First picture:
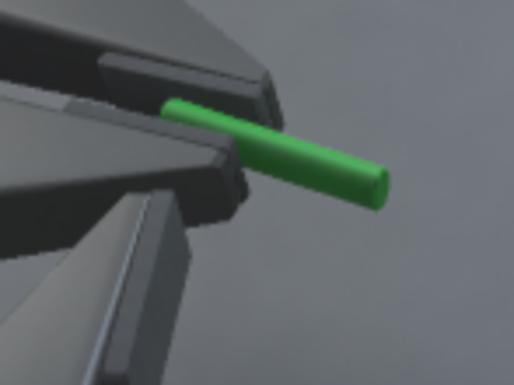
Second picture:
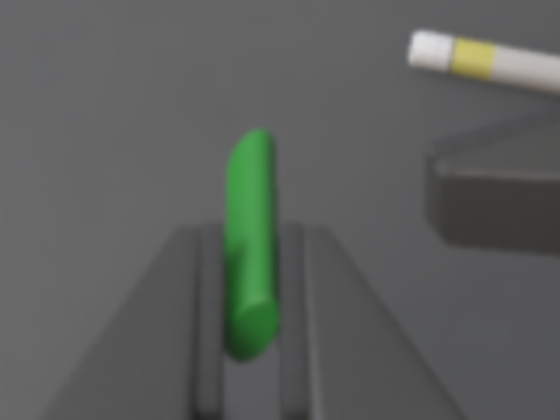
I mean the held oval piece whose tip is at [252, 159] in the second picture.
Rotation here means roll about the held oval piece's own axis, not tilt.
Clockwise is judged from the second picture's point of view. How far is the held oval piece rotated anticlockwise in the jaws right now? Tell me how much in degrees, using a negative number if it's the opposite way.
-19.1

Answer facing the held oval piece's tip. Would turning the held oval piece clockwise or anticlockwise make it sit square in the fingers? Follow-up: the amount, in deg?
Clockwise, 19.1 degrees

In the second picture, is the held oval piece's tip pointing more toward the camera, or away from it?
Away

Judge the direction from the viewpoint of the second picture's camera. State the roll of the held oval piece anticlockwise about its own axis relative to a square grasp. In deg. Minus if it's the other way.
-19.1

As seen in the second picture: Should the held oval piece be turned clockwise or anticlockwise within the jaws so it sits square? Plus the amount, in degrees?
Anticlockwise, 19.1 degrees
